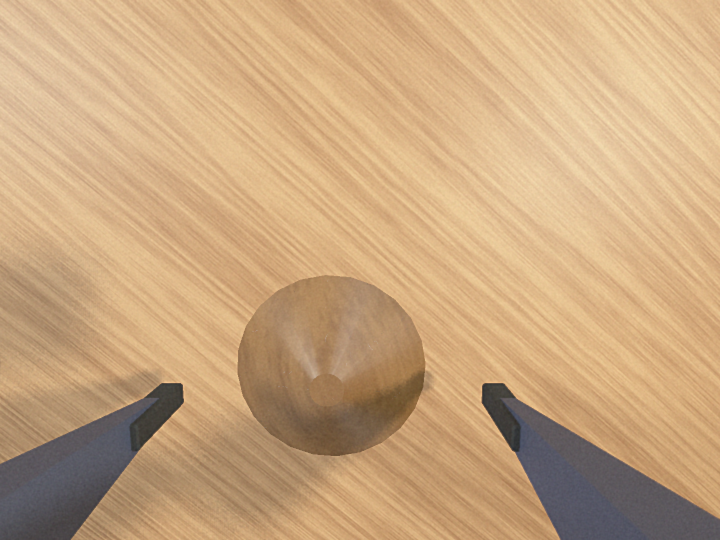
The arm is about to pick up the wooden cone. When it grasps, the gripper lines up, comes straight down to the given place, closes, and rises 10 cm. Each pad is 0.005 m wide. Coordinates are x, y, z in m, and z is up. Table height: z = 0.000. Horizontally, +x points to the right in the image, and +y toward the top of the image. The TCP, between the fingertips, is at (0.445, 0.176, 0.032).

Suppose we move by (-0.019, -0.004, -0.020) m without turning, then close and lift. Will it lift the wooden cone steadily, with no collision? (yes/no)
no
